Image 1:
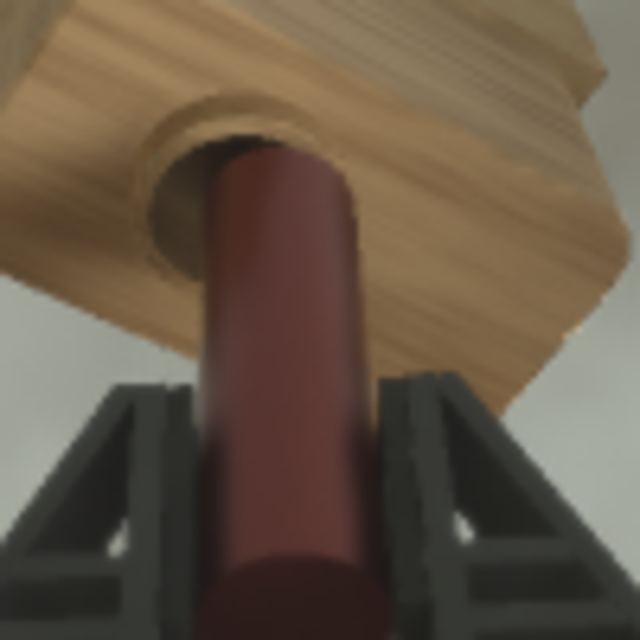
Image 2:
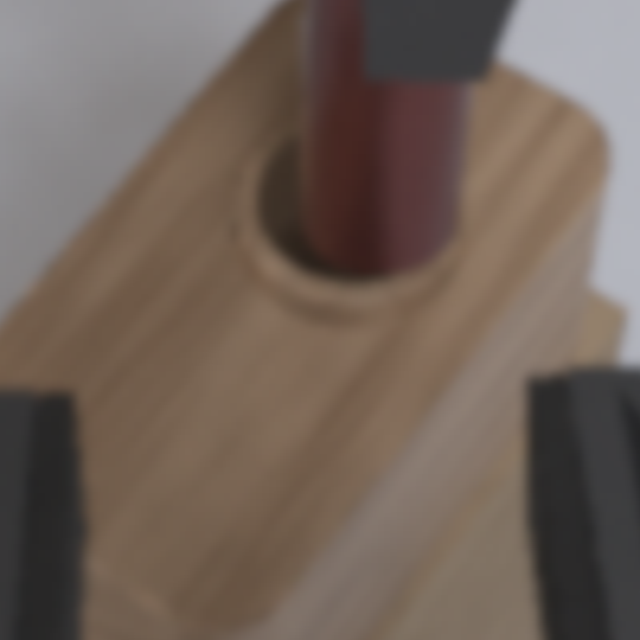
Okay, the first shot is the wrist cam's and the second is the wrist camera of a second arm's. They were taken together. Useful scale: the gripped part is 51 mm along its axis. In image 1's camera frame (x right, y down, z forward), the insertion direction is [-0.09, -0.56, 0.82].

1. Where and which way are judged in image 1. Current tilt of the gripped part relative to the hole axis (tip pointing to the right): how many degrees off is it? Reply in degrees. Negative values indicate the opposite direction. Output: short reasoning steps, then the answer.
Tip at (279, 212)
50 mm back along its center line: (294, 614)
If it were straight, that would be at (351, 616)
The difference has a component of 55.7 px to the left
At about 14.84 px/mm, that's 55.7 / 14.84 = 3.8 mm
Its tail end leans asin(3.8 / 50) = 4° that way, so its tip points to the right
Answer: 4
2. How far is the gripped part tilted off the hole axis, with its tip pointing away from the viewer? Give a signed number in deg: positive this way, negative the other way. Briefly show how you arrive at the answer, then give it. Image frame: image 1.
If it were straight, the gripped part would be seen about 34° from end-on
It's seen about 33° from end-on
Its tail end leans 34 - 33 = 1° toward the viewer, so its tip points away from the viewer
Answer: 1
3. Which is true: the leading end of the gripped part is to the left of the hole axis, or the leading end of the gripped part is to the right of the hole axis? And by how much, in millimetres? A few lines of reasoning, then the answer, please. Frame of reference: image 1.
Tip at (279, 212), hole at (240, 213)
Gap along the axis ≈ 3.5 mm
Pushed straight in, it lands at (275, 191)
Its miss has a component of 38.2 px to the right
Scale that way ≈ 11.21 px/mm
Offset = 38.2 / 11.21 = 3.4 mm
Answer: Right, 3.4 mm
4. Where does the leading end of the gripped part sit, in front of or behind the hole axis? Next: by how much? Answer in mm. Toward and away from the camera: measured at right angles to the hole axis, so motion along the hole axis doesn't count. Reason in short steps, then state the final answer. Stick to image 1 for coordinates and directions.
Image 1: tip at (279, 212), hole at (240, 213)
Image 2: tip at (379, 210), hole at (352, 201)
Let g be the gap along the axis, d the offset away from image 1's camera, and s the offset to the right in image 1
s ≈ 3.4 mm
In image 1 it looks 0.4 mm out along the axis: 0.55 g + 0.83 d - 0.01 s = 0.4
In image 2 it looks 2.3 mm across the axis (right is positive): -0.99 d + 0.15 s = 2.3
Solving: g = 3.5 mm, d = -1.8 mm
Answer: In front, 1.8 mm
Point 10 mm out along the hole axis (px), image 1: (249, 277)
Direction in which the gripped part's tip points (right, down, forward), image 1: [-0.01, -0.56, 0.83]
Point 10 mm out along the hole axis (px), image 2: (355, 133)
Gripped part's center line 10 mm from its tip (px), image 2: (385, 134)
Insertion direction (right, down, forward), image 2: [0.00, 0.55, 0.84]
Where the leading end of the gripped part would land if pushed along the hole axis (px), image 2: (378, 233)
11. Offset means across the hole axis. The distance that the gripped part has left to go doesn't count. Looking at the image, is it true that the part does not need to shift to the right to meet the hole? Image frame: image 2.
Yes
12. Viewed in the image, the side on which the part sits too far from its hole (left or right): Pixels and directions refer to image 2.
Right
